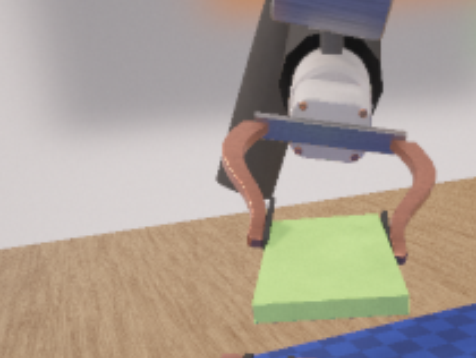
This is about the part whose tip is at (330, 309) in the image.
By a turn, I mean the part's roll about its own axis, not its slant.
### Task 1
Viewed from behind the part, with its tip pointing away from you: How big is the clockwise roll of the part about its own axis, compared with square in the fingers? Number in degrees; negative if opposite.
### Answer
11.1
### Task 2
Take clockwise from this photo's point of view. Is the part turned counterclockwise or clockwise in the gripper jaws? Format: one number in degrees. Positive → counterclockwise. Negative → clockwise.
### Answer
11.1
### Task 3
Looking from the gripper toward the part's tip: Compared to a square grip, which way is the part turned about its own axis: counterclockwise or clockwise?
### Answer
clockwise
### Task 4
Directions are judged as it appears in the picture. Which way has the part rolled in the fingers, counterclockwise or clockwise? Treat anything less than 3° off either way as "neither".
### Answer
counterclockwise
